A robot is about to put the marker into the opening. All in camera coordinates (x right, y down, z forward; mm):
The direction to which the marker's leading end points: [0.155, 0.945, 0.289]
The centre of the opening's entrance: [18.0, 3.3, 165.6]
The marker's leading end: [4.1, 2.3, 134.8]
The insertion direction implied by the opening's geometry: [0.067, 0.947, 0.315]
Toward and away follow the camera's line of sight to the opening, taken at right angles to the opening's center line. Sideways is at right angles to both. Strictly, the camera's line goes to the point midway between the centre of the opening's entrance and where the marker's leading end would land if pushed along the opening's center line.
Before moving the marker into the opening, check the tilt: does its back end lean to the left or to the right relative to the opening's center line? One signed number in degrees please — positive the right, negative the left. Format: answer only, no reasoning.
-5
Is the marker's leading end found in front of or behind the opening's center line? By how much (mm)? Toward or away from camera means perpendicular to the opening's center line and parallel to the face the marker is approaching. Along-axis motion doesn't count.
29.7 mm in front
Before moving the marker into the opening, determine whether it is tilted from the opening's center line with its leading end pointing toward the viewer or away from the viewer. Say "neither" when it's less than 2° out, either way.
neither
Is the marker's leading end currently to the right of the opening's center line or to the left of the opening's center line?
left
